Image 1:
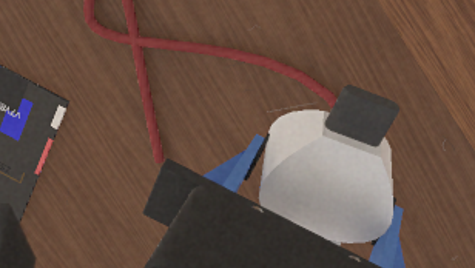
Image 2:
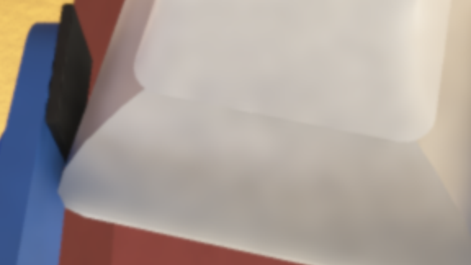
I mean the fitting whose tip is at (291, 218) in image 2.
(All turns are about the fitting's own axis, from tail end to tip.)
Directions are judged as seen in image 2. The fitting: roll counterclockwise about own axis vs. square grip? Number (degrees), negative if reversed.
-12
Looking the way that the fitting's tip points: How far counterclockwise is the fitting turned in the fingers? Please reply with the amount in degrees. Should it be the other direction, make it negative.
-12
